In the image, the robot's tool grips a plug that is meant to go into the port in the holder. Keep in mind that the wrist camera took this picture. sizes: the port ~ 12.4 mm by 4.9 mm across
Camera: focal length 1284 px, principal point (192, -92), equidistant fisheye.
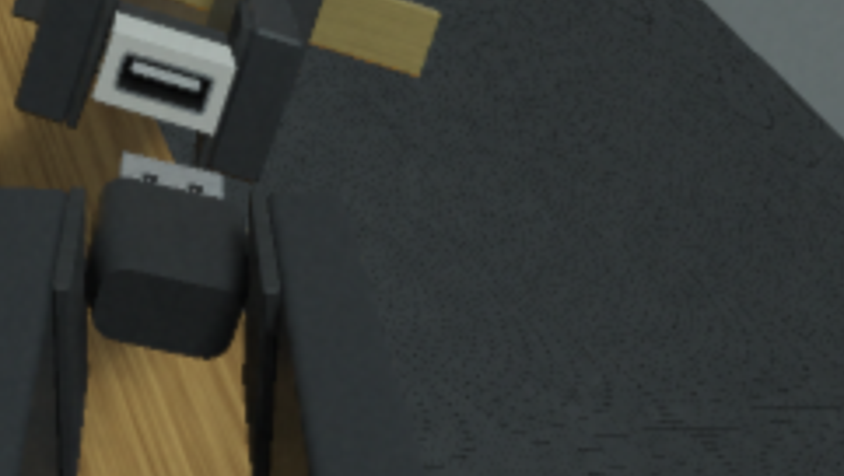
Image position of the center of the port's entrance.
(164, 83)
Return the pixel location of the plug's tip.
(168, 179)
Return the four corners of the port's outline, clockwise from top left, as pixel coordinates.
(126, 53), (212, 79), (201, 112), (115, 86)
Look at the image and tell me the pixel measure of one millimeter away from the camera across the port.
7.0
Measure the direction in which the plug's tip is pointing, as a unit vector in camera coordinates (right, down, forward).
[-0.01, -0.21, 0.98]
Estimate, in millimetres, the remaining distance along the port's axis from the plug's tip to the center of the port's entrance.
Hard to tell when looking along the axis: about 12 to 31 mm. A side view would settle it.
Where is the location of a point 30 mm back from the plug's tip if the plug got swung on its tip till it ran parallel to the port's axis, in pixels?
(173, 279)
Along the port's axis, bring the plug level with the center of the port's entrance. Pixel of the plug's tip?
(164, 114)
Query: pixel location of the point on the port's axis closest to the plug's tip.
(167, 143)
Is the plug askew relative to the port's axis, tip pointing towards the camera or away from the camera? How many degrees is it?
Towards, 5.4°
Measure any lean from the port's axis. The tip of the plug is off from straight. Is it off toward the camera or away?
toward
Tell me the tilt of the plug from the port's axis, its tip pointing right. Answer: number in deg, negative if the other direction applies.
1.6
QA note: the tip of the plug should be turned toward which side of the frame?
Left
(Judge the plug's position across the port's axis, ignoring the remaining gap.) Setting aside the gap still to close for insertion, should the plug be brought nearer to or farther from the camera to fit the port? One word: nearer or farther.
nearer
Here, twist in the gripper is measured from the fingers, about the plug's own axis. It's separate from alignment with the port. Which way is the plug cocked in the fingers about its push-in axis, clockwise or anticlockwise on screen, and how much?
clockwise, 13.5°
